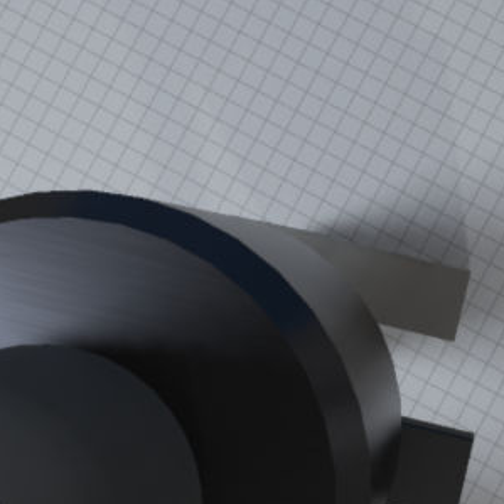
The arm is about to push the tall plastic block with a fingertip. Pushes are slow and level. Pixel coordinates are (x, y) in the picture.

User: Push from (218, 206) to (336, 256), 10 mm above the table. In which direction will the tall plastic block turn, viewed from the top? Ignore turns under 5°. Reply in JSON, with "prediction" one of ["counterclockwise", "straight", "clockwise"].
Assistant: {"prediction": "straight"}
